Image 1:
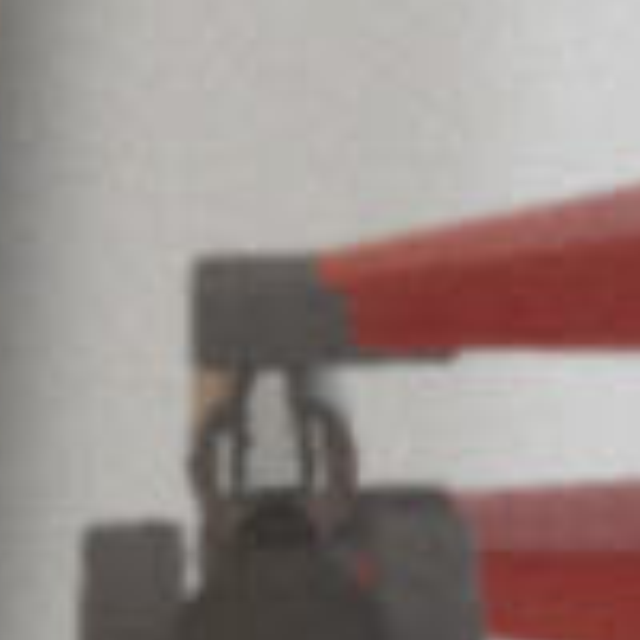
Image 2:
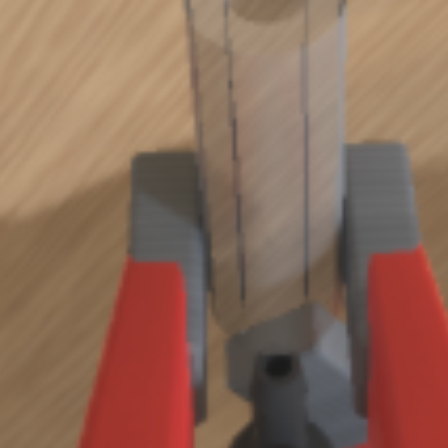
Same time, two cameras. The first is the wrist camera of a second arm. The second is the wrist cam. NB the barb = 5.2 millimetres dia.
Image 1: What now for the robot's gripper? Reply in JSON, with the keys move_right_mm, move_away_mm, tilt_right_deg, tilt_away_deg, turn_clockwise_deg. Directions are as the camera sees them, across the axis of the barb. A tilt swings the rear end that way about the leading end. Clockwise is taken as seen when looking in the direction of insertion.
{"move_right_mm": 0.0, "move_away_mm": 0.0, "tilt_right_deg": 0, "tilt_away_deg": 0, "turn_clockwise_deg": 0}
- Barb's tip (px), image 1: (275, 525)
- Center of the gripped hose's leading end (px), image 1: (273, 467)
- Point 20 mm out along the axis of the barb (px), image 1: (271, 424)
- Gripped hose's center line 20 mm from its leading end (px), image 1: (269, 380)
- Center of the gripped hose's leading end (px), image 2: (275, 294)
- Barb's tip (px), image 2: (277, 364)
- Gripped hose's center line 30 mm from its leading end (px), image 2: (267, 53)
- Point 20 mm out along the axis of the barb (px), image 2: (273, 228)
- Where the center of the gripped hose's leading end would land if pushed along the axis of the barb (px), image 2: (277, 364)
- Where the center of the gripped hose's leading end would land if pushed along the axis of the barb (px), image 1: (275, 525)
